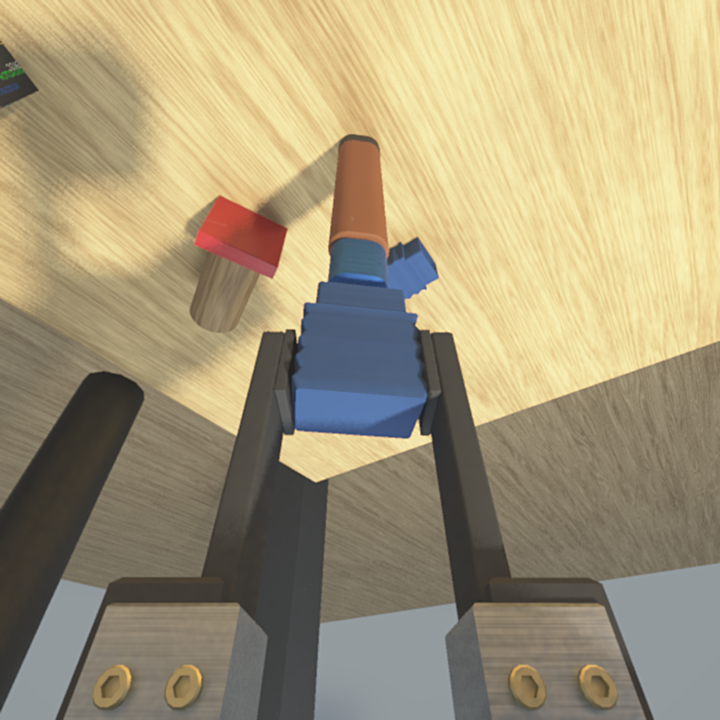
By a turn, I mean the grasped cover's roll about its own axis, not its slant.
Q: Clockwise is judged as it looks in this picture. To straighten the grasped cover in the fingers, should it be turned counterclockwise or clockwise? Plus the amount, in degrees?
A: counterclockwise, 7°

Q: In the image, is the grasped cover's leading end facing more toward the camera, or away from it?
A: away
